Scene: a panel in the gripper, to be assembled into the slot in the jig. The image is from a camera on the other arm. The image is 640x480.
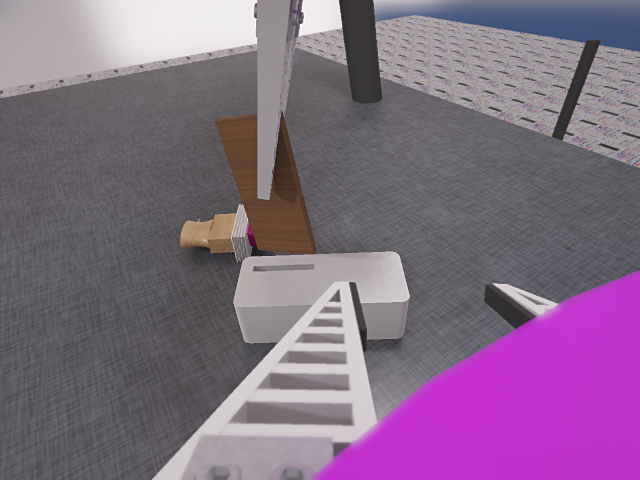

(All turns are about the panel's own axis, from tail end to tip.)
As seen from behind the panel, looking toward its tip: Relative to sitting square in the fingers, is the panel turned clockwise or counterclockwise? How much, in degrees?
24 deg clockwise

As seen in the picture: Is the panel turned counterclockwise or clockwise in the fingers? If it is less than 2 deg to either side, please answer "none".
clockwise

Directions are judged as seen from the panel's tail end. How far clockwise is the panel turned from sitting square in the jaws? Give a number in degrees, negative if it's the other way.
24

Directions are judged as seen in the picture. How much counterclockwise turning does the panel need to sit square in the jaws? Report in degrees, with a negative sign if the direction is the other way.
24
